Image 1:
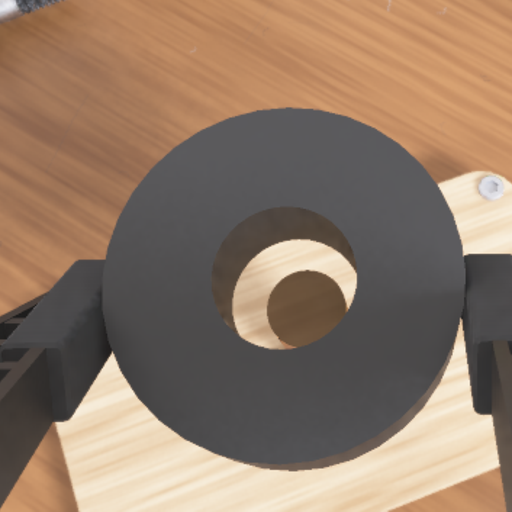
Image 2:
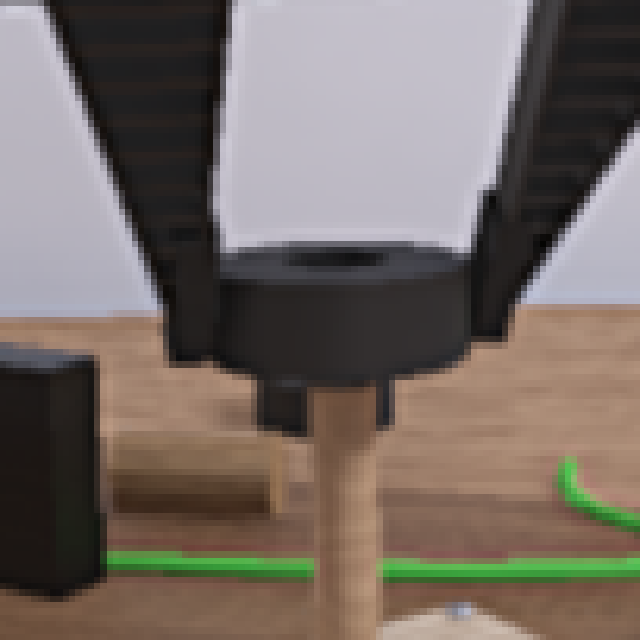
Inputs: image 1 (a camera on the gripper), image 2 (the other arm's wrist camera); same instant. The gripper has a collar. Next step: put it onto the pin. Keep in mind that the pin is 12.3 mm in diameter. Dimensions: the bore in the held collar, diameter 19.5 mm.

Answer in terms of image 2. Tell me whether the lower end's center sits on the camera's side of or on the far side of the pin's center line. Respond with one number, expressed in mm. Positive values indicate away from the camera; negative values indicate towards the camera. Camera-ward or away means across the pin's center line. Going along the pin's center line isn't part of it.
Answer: -0.3
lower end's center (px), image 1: [297, 302]
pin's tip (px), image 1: [306, 308]
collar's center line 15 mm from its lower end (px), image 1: [286, 280]
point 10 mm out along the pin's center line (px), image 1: [300, 295]
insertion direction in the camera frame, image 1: [0.00, 0.32, 0.95]
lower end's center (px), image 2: [338, 355]
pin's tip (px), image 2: [342, 383]
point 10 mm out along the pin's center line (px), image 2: [341, 330]
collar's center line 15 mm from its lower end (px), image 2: [336, 274]
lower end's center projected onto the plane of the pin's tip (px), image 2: [338, 384]
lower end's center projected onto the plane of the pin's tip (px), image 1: [301, 309]
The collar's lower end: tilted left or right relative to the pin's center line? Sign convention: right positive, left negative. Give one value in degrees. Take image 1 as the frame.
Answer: 0.0
